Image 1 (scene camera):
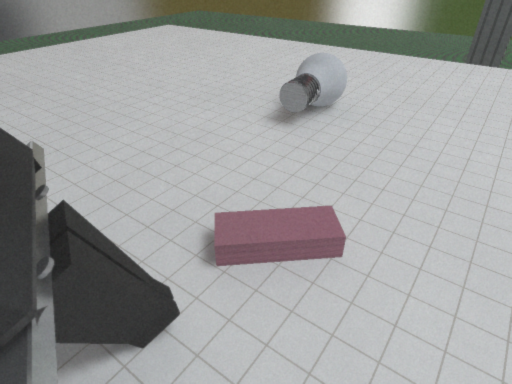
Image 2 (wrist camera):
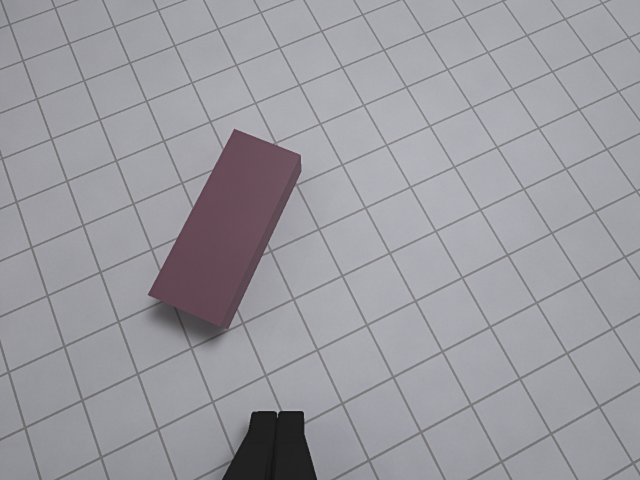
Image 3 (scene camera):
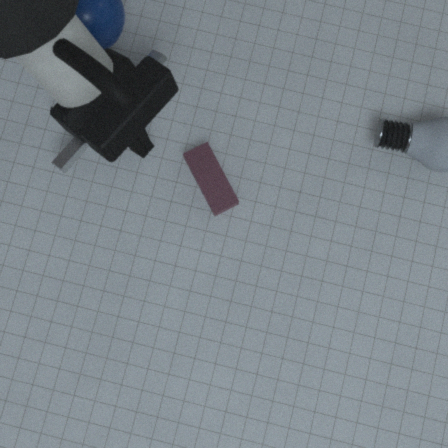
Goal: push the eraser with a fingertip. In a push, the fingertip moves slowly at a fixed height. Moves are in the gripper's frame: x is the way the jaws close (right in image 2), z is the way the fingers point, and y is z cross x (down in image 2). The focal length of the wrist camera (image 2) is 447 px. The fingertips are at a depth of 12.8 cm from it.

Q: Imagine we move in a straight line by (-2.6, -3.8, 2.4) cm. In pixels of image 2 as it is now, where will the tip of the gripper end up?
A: (197, 280)

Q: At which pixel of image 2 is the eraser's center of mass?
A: (231, 227)

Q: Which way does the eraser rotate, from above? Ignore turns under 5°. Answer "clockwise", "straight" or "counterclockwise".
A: clockwise
